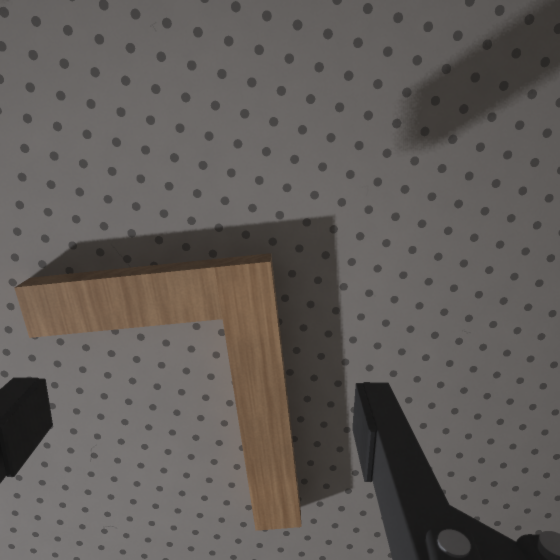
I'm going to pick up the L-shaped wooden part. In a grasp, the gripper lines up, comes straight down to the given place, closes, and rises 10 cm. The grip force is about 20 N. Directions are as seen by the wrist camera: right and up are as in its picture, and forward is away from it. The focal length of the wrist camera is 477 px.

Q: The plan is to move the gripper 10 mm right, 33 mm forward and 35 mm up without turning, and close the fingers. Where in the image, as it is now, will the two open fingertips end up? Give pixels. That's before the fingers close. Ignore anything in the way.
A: [131, 266] and [369, 269]

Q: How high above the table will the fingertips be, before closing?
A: 7 mm

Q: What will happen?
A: A finger hits the L-shaped wooden part on the way in.
